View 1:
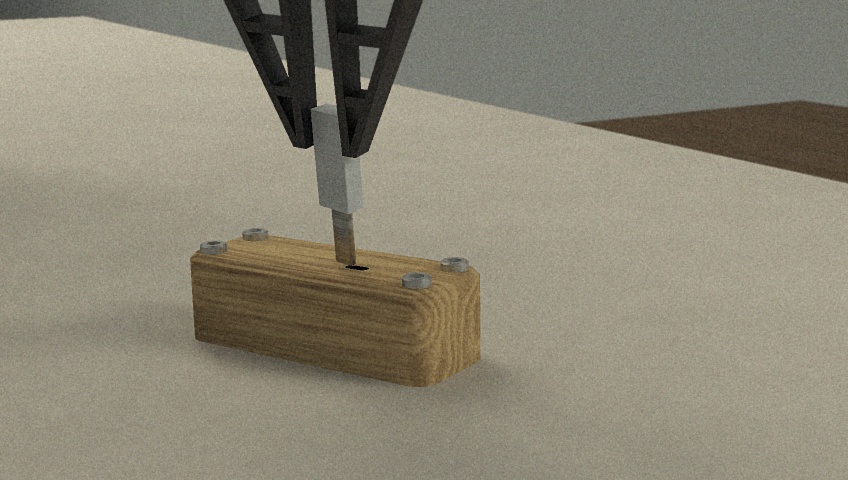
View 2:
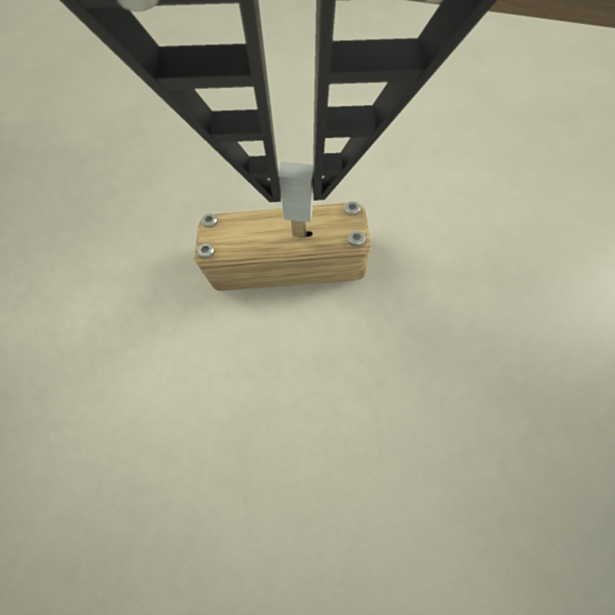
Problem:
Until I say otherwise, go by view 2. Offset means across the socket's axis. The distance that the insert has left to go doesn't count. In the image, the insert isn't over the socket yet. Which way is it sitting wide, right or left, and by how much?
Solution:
Left, 2 mm
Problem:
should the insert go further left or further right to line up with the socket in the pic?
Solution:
further right
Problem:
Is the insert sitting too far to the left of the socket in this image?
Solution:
Yes
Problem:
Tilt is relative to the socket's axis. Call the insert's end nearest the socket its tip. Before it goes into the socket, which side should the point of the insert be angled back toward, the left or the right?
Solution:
It should be angled back toward the right.
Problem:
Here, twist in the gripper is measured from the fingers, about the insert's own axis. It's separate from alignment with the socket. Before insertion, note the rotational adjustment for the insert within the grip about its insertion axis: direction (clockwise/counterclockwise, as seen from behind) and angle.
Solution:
Counterclockwise, 9°
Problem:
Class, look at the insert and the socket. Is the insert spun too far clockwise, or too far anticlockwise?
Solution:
clockwise
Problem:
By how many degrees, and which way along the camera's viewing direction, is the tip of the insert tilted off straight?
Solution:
10° away from the camera
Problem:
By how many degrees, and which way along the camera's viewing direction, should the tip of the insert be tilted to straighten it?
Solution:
10° toward the camera
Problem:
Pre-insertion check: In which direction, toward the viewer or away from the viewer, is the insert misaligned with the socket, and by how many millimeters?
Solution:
Toward the viewer, 1 mm
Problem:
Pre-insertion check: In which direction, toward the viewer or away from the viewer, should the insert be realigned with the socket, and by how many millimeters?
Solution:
Away from the viewer, 1 mm
